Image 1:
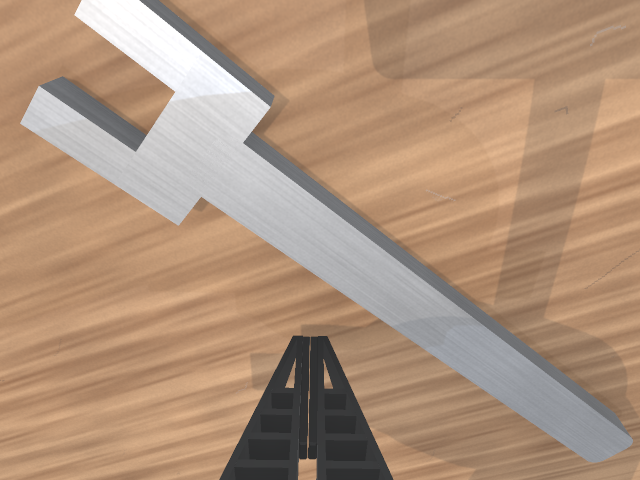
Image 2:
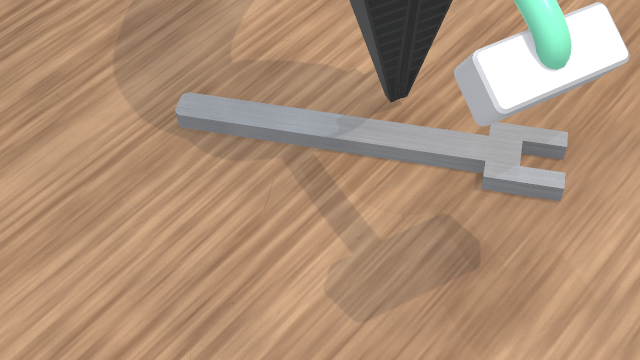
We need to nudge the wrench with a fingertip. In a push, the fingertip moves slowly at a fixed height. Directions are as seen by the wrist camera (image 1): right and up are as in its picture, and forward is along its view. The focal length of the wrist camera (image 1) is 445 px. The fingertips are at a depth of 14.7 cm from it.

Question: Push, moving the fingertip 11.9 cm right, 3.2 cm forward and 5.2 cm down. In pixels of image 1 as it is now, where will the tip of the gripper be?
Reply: (607, 455)

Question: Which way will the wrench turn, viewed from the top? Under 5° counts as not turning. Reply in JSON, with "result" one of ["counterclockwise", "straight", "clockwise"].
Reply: {"result": "straight"}

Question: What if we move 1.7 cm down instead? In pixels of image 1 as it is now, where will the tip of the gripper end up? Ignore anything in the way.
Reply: (310, 396)
